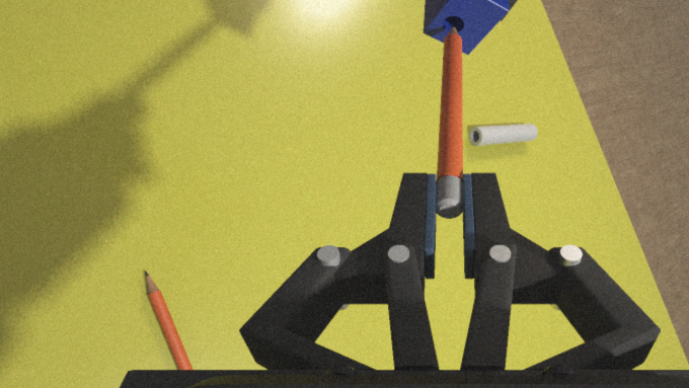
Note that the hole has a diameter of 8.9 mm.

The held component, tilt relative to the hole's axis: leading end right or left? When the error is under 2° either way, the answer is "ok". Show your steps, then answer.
Leading end at (453, 25)
50 mm back along its center line: (451, 90)
If it were straight, that would be at (451, 124)
The difference has a component of 0.0 px right
At about 2.87 px/mm, that's 0.0 / 2.87 = 0.0 mm
Its back end leans asin(0.0 / 50) = 0° that way
Final answer: ok
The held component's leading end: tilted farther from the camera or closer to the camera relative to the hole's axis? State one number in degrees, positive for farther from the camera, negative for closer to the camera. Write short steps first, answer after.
If it were straight, the held component would be seen about 42° from end-on
It's seen about 24° from end-on
Its back end leans 42 - 24 = 18° closer to the camera, so its leading end points farther from the camera
Final answer: 18
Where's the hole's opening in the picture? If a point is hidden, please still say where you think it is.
(453, 24)
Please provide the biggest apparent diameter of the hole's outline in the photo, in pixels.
22 px
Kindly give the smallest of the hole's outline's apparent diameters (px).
17 px
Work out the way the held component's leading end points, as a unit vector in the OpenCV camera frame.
[0.02, -0.69, 0.72]
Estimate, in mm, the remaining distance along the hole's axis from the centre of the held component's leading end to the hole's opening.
0.2 mm
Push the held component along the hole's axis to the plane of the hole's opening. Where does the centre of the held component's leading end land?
(453, 25)
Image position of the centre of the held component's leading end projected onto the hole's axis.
(453, 25)
